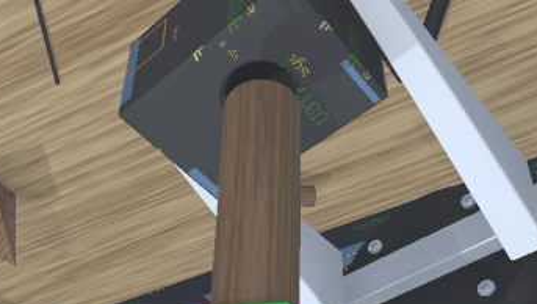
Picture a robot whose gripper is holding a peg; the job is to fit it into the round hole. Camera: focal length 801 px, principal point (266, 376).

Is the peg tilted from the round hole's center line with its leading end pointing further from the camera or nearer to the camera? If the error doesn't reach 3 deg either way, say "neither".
Nearer
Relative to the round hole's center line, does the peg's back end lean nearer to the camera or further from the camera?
Further
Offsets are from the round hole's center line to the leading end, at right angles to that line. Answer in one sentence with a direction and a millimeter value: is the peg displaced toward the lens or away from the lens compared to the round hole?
It is displaced 5 mm toward the lens.
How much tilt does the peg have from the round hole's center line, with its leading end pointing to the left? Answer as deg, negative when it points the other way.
-1.3
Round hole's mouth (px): (260, 97)
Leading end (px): (262, 110)
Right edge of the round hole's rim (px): (297, 97)
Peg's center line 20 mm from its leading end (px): (259, 182)
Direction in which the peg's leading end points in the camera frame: [0.02, -0.86, 0.50]
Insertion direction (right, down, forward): [0.00, -0.81, 0.58]
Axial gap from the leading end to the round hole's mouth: 12 mm
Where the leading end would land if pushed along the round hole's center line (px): (262, 75)
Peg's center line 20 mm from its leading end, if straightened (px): (261, 175)
